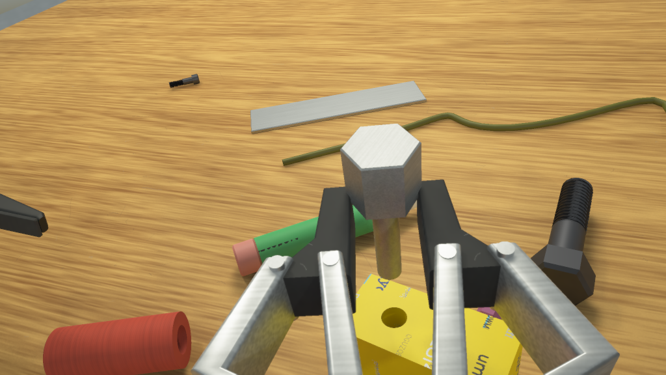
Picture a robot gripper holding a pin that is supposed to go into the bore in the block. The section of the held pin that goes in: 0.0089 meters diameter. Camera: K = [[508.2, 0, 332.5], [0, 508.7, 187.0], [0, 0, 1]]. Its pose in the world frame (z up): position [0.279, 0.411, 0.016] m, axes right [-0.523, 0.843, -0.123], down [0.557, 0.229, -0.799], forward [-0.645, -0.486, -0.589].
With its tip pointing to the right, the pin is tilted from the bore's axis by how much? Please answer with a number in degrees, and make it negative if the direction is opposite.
-0.3
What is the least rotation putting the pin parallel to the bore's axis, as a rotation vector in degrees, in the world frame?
[3, -5, 0]
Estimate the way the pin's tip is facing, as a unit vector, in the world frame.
[-0.09, -0.06, -0.99]
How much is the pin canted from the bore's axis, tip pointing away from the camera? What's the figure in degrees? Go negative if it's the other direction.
6.1
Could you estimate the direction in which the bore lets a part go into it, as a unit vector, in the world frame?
[0.00, 0.00, -1.00]
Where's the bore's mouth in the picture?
(394, 317)
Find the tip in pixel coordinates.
(389, 270)
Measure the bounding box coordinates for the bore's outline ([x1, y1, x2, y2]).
[381, 307, 407, 327]
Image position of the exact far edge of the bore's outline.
(393, 307)
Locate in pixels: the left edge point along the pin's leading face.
(377, 270)
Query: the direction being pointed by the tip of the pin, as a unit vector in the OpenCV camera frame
[0.12, 0.73, 0.67]
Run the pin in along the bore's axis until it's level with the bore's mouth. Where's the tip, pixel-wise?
(393, 316)
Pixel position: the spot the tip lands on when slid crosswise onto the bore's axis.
(390, 270)
